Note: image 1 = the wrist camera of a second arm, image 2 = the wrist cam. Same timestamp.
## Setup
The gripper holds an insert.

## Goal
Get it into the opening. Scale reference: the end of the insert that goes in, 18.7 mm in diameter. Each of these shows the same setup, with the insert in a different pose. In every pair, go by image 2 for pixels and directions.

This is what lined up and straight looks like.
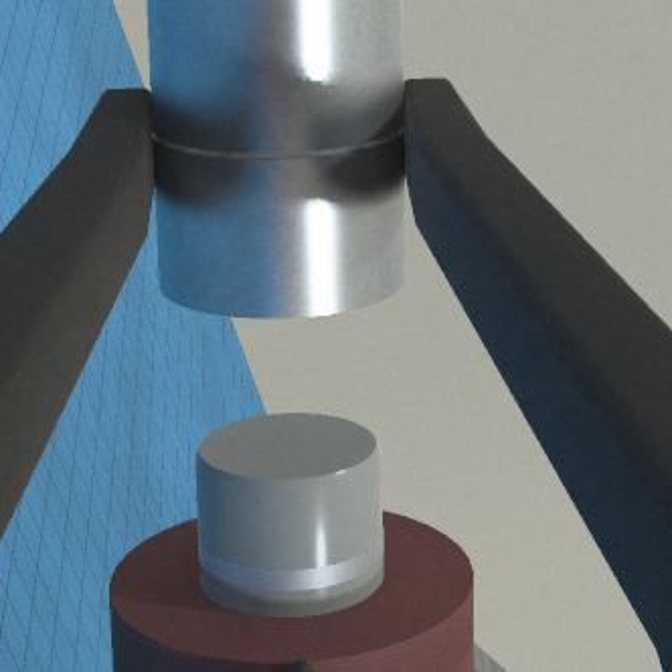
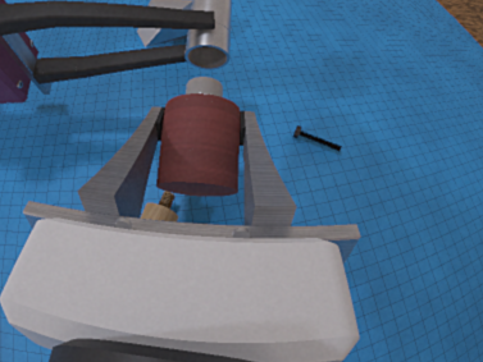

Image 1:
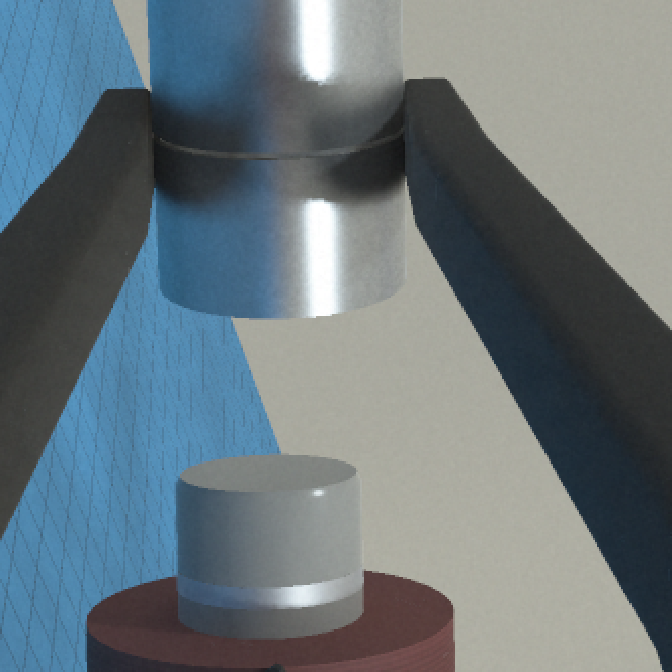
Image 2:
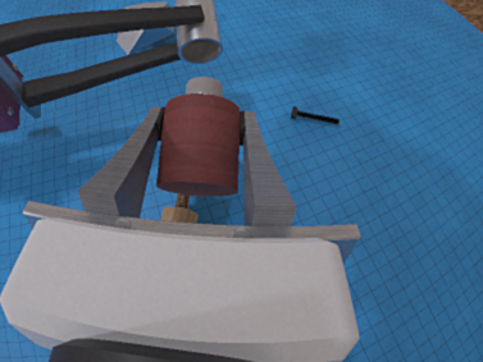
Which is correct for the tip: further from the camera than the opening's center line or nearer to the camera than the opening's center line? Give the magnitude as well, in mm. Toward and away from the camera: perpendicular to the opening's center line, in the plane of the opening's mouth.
2.0 mm further

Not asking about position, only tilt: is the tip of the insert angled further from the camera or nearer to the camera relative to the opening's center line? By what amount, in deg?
0.1° further

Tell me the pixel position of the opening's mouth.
[200, 51]

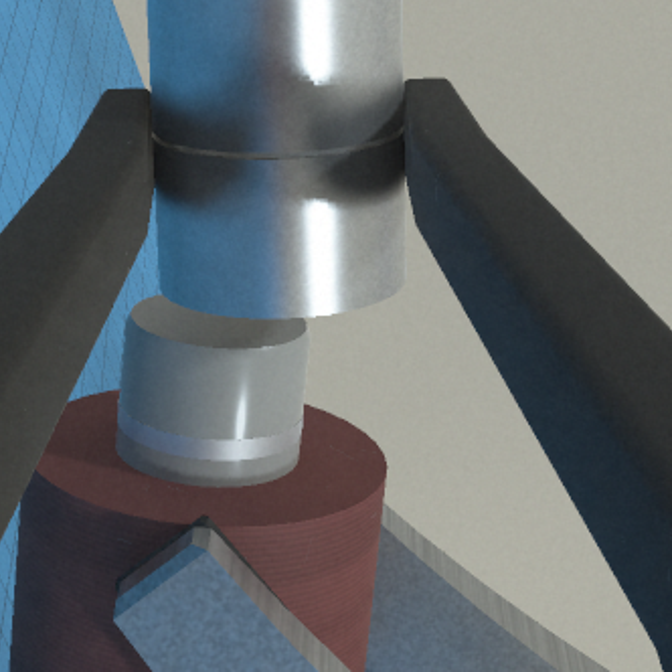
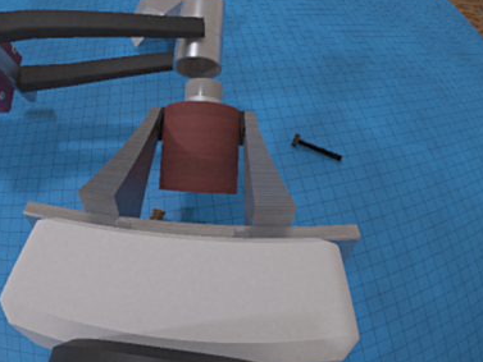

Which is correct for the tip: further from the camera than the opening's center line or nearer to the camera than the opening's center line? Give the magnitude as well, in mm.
6.4 mm further

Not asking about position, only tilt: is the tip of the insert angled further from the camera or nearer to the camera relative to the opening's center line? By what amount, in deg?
6.9° nearer

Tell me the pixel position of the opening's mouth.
[197, 68]

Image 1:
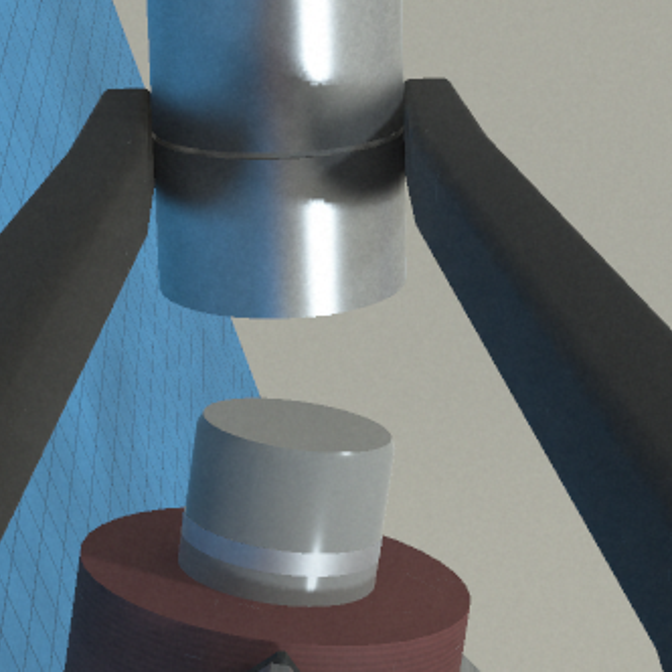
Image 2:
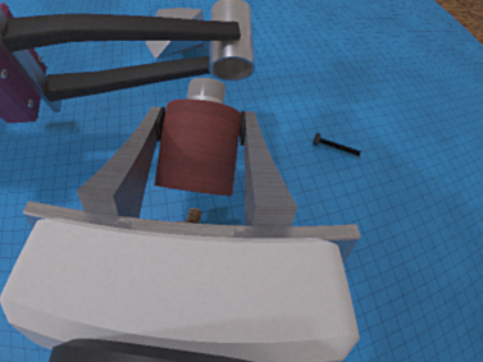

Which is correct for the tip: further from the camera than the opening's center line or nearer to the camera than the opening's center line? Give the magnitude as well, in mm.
1.7 mm nearer

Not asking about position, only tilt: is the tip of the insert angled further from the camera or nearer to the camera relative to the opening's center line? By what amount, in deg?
9.4° nearer

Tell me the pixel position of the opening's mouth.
[232, 69]
